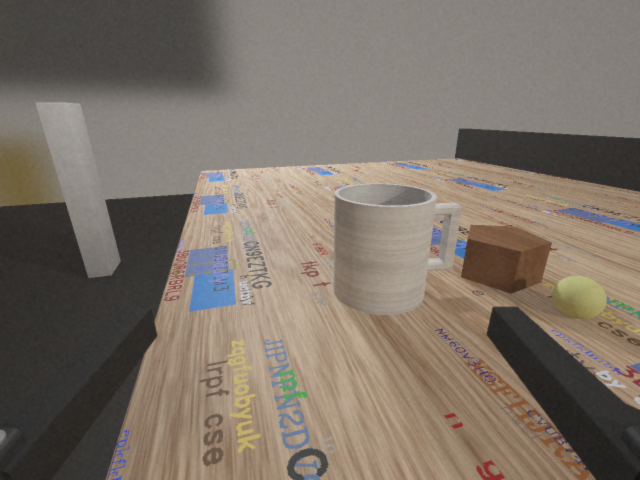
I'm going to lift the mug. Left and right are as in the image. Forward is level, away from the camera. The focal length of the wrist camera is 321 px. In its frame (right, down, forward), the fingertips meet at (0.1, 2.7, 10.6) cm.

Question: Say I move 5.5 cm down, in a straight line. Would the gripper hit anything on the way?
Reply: No.

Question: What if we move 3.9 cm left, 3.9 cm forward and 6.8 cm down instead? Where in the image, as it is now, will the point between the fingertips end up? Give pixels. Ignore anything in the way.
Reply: (246, 385)

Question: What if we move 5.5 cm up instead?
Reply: (320, 147)
